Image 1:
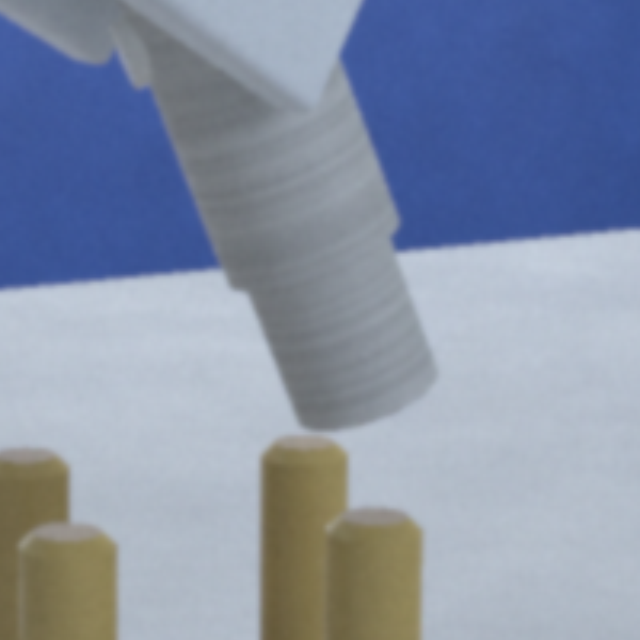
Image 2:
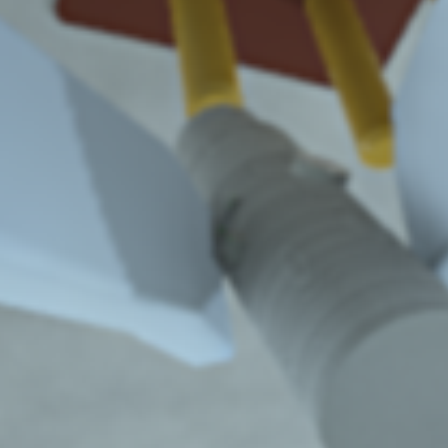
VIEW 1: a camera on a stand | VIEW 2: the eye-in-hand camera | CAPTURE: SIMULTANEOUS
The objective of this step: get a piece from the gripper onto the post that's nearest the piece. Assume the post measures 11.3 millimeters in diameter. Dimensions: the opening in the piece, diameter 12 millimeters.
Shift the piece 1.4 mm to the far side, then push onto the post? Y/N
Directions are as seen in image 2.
No. Swing the piece's rear end 9° left and 20° to the far side, pivoting on its leading end. Then make that move, and push it straight on.

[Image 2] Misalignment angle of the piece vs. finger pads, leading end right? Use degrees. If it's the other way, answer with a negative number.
-15

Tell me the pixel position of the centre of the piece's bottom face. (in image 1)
(368, 398)

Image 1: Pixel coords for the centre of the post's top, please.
(375, 515)

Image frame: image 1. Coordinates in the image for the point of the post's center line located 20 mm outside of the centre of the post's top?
(377, 345)

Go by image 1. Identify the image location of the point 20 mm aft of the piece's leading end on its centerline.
(308, 239)

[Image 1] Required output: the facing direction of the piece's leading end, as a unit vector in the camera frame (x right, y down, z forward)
[0.36, 0.87, 0.33]

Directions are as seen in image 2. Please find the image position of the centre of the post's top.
(215, 111)

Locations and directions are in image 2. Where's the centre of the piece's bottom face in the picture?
(221, 150)

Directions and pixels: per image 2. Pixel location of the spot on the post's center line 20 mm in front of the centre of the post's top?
(227, 177)

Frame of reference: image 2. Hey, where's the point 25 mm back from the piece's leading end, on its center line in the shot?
(255, 194)

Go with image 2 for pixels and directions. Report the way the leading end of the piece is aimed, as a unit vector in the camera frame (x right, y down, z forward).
[-0.36, -0.44, 0.82]

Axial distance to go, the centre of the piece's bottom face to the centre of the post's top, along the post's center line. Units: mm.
14.0 mm

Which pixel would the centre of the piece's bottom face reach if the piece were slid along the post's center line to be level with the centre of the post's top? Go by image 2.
(213, 105)

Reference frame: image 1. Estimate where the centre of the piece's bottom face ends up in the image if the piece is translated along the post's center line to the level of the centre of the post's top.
(367, 518)
